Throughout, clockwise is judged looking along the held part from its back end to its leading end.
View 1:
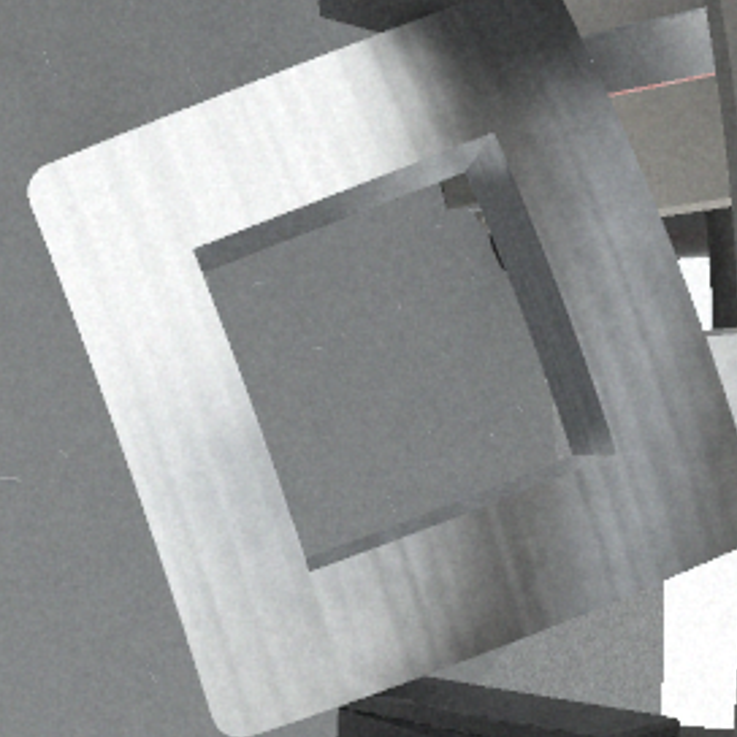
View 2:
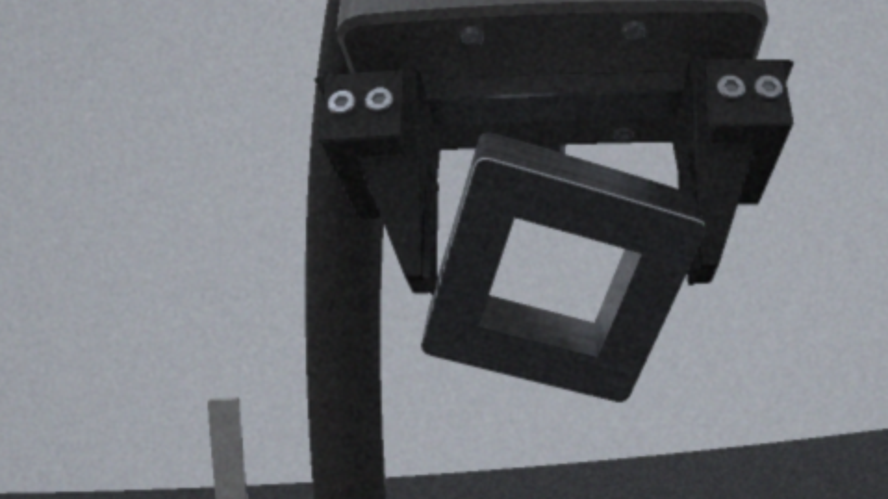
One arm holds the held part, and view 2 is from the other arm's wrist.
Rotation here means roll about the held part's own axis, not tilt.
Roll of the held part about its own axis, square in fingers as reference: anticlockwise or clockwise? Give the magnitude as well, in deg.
20 degrees anticlockwise
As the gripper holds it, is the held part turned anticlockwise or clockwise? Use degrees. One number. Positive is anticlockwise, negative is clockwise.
+20
